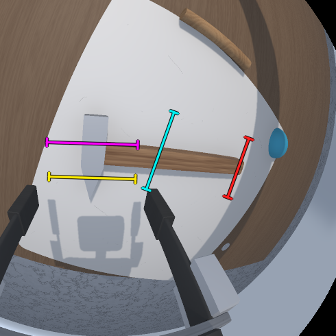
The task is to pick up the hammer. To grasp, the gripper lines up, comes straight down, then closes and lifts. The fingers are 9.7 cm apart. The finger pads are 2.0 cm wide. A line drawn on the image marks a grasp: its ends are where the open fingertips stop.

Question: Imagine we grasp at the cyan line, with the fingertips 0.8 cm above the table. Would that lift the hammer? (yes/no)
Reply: yes
